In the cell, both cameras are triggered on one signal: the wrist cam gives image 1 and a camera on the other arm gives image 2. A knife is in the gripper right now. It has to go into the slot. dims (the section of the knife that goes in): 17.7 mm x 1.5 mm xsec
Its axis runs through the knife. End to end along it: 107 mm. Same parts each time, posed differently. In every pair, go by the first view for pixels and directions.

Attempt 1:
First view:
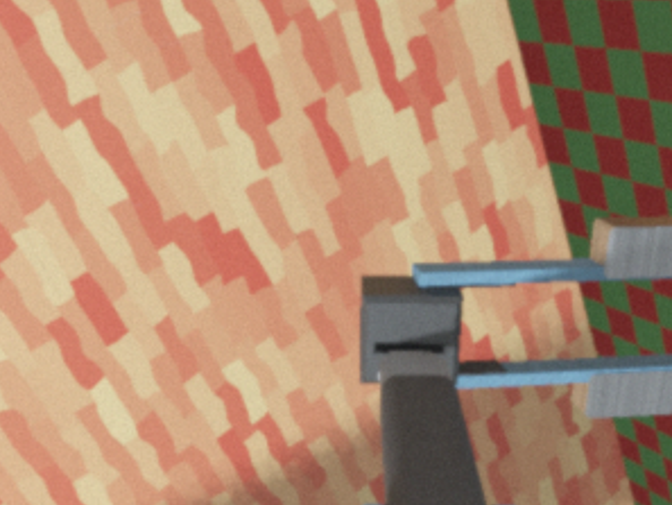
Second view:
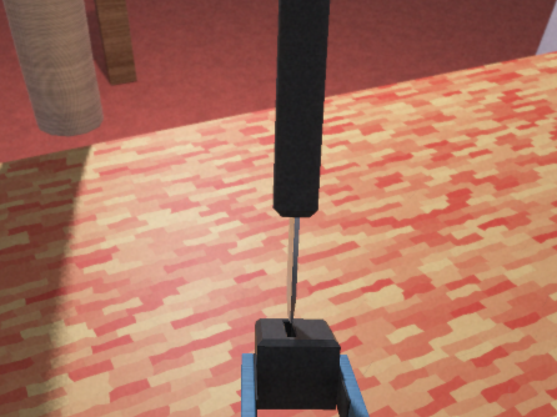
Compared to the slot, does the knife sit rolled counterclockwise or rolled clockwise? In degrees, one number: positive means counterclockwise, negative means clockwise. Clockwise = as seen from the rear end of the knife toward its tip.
0
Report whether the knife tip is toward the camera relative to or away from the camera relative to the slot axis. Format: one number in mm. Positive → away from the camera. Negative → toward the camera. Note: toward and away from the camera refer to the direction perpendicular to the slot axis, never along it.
0
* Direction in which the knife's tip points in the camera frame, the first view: [-0.01, -0.47, 0.88]

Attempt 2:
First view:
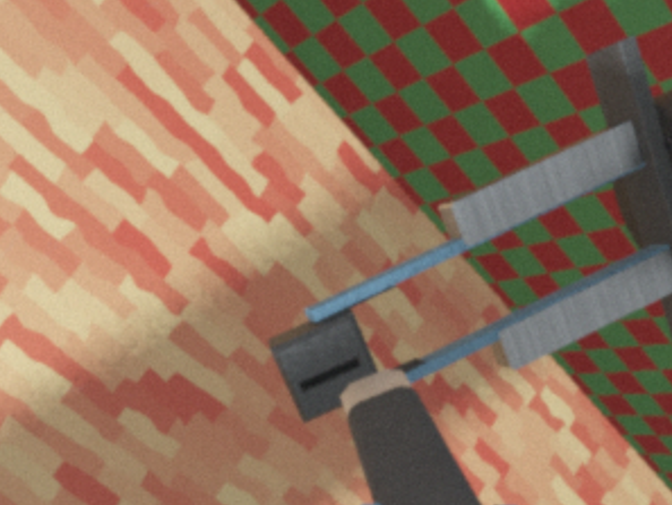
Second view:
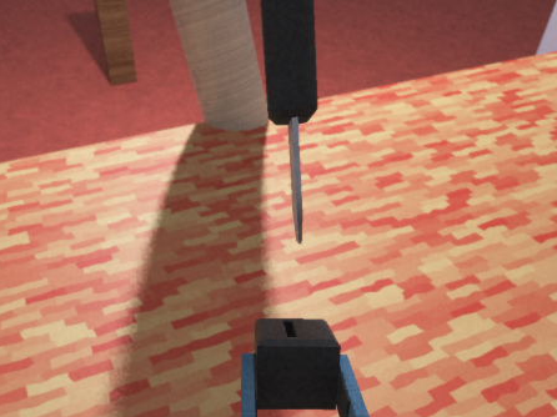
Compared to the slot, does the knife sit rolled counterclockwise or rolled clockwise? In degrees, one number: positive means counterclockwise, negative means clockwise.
-1
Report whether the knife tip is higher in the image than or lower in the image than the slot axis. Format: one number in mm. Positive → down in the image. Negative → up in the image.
-4
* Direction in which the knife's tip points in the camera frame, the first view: [-0.12, -0.40, 0.91]

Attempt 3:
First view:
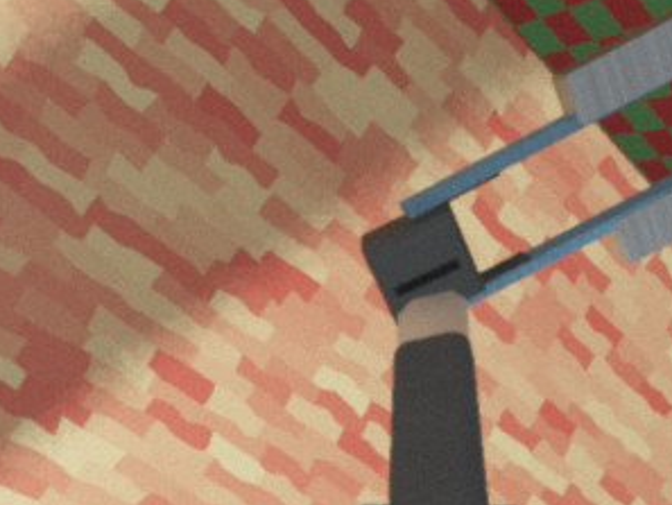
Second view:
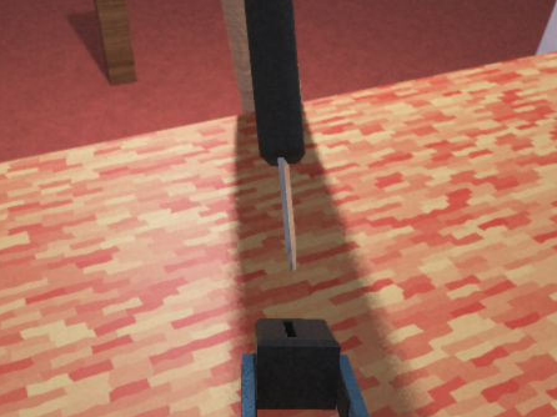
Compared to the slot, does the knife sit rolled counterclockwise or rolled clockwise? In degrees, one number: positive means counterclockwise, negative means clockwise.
-10
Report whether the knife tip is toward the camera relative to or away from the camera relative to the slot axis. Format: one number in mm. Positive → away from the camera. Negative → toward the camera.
0
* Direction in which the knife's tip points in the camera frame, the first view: [0.04, -0.61, 0.79]
